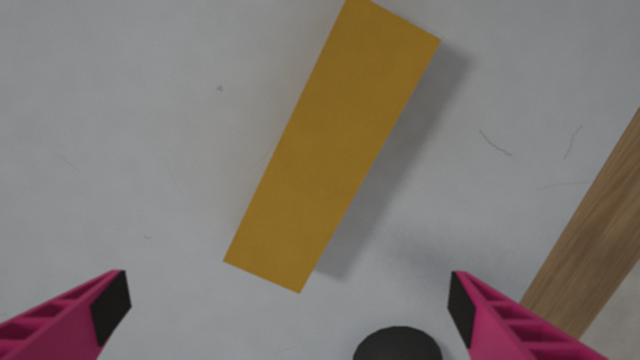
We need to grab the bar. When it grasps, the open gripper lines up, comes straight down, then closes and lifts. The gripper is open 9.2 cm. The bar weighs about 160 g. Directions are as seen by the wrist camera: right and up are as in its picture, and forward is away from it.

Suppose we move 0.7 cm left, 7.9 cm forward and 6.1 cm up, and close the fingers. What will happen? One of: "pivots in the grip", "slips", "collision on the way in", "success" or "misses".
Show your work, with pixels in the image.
Open fingertips: (193, 119) and (380, 119)
Their height above the table: 1.5 cm
Way in: a finger hits the bar at (387, 111).
Answer: collision on the way in

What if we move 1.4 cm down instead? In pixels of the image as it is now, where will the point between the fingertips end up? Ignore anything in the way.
(288, 337)

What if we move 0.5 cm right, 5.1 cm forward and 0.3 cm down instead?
(311, 262)

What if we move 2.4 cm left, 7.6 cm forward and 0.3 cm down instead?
(250, 251)

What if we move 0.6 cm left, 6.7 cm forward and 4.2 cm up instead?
(288, 157)
